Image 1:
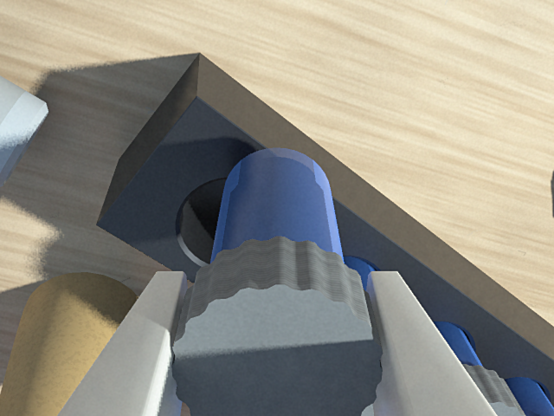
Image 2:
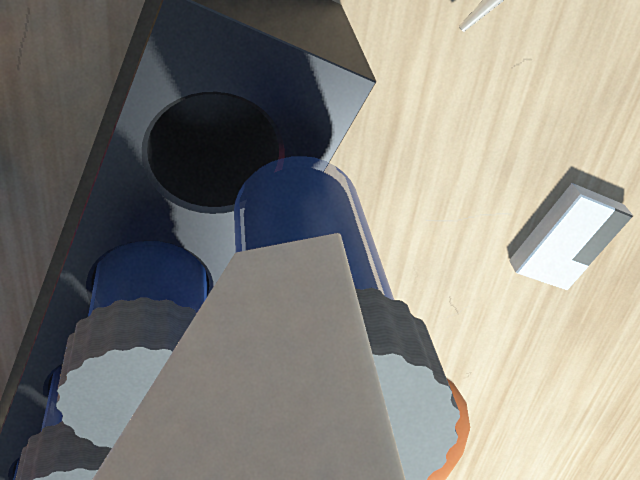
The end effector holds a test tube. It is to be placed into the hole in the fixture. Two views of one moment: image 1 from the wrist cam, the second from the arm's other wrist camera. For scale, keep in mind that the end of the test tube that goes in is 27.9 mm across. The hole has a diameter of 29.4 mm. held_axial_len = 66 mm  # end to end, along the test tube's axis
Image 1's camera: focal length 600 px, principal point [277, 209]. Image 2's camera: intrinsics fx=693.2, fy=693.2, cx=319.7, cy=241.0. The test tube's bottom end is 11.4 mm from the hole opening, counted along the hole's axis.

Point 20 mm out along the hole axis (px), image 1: [233, 265]
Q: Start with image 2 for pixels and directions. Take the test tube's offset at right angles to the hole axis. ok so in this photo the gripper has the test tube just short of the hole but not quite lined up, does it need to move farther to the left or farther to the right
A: farther to the left
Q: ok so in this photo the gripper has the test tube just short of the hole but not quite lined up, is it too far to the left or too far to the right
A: too far to the right
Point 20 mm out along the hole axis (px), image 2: [215, 208]
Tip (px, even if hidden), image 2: [297, 211]
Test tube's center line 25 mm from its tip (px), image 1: [277, 245]
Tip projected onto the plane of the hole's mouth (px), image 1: [273, 178]
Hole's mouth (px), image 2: [214, 156]
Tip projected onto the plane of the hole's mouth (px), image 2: [291, 182]
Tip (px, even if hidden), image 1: [277, 196]
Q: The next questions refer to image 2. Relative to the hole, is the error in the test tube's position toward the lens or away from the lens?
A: Away from the lens
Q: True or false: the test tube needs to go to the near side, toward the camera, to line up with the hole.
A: True
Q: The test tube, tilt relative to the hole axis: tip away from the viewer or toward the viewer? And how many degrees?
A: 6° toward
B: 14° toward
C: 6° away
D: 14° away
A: C
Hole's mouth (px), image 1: [231, 227]
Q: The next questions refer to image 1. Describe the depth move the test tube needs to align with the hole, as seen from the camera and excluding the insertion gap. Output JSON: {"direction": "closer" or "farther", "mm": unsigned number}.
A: {"direction": "farther", "mm": 13.7}
